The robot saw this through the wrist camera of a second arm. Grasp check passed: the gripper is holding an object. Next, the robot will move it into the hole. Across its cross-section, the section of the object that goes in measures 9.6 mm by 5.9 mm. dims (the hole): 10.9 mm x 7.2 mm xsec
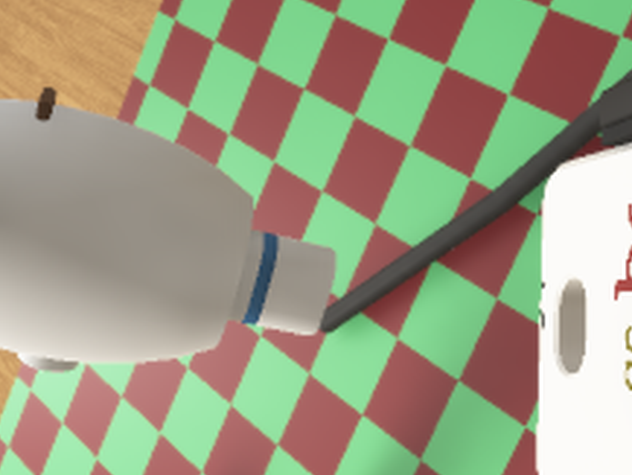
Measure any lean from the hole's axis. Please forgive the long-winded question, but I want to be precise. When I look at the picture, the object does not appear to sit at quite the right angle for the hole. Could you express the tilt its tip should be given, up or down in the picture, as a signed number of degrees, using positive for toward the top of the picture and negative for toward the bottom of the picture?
+10°
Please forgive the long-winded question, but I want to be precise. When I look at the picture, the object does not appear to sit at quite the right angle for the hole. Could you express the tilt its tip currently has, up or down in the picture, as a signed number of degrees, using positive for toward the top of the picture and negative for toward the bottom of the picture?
-10°
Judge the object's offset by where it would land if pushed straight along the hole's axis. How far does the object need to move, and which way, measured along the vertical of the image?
2.7 mm toward the bottom
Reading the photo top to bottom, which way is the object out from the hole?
Toward the top
